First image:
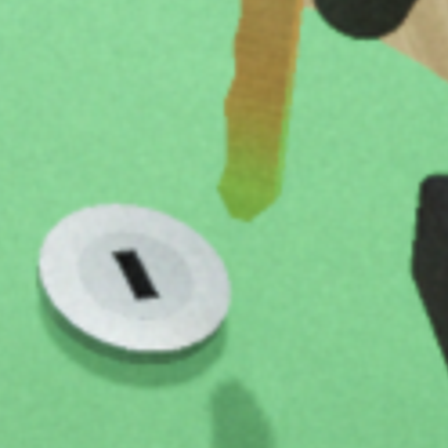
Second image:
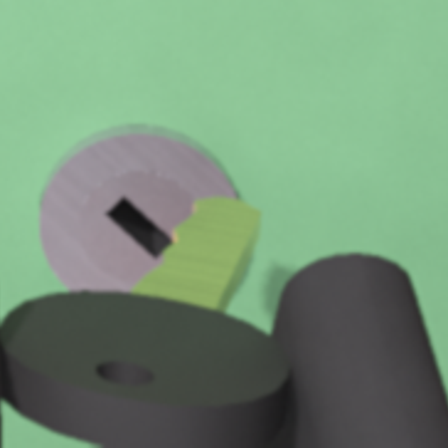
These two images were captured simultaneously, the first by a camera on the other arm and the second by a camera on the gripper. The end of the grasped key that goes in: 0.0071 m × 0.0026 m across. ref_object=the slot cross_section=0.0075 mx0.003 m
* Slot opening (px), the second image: (139, 227)
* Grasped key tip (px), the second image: (228, 210)
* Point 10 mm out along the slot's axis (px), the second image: (144, 275)
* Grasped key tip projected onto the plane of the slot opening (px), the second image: (219, 171)
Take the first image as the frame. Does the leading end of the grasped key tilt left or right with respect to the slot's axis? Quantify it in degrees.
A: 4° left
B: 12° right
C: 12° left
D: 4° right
B
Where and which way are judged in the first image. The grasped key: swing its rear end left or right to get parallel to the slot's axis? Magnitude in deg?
Right, 12°
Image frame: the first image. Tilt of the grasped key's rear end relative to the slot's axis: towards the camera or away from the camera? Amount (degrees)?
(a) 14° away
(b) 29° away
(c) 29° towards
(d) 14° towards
a
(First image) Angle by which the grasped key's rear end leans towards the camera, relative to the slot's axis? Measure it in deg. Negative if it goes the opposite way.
-14
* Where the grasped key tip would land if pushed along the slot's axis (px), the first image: (224, 269)
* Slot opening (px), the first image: (135, 274)
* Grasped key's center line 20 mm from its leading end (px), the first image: (261, 46)
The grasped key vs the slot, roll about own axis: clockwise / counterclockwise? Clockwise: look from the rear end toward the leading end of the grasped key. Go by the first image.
Counterclockwise
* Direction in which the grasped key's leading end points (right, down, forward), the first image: [-0.03, 0.89, 0.46]
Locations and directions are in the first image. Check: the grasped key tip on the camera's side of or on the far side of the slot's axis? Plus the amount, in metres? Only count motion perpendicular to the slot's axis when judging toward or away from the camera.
Far side, 0.0053 m
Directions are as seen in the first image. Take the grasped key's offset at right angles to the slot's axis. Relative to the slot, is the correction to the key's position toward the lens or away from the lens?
Toward the lens
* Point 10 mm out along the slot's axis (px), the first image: (155, 211)
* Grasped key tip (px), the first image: (244, 215)
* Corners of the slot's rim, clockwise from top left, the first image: (110, 252), (134, 248), (160, 298), (136, 302)
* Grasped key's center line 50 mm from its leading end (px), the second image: (123, 397)
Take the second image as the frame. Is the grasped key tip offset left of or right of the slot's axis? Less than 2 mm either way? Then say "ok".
Right
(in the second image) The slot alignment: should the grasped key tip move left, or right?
Left
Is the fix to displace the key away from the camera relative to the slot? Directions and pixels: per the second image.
Yes
